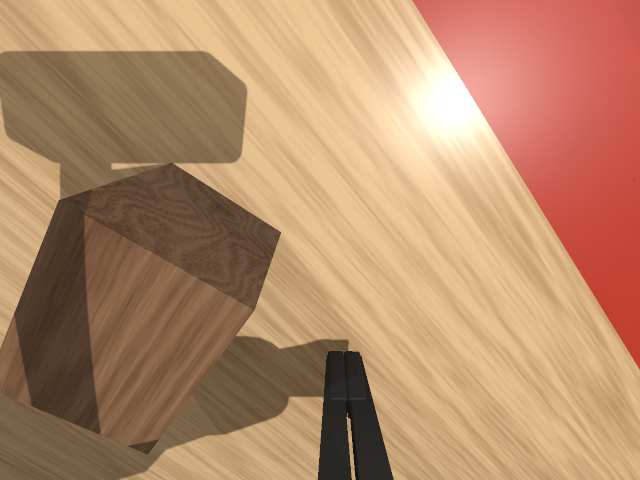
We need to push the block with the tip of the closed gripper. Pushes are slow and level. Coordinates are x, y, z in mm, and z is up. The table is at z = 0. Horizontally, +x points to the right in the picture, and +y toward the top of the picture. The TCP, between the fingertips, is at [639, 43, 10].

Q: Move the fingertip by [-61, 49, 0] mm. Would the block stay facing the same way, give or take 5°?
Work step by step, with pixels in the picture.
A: The push goes from [343, 359] to [195, 264].
In the picture, it goes mostly left.
The center of mass is at [160, 295]. Projected to the push's height, it's at [182, 270].
The push's line passes above the center of mass.
Pushing left, above the center of mass, turns it counterclockwise.
Answer: No

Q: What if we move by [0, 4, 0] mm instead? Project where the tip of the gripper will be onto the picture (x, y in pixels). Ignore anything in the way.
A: [343, 352]

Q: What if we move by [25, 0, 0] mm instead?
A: [397, 360]

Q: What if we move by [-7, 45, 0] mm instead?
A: [330, 274]
